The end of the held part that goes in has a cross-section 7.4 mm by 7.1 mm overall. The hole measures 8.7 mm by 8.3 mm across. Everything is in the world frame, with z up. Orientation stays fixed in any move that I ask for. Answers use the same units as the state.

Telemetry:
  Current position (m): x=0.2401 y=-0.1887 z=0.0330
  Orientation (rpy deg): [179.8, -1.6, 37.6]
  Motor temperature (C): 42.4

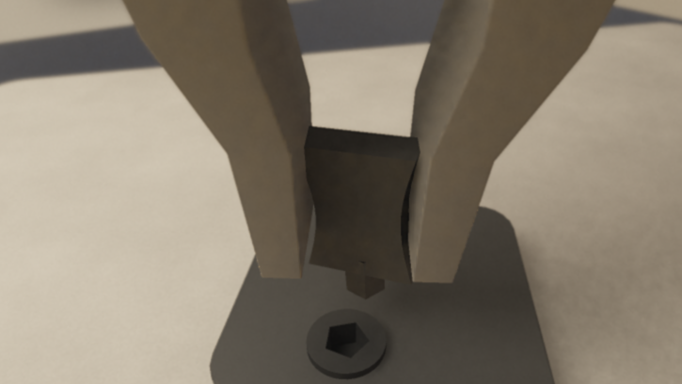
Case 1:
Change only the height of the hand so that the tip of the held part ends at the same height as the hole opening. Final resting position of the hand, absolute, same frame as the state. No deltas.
x=0.2401 y=-0.1887 z=0.0258
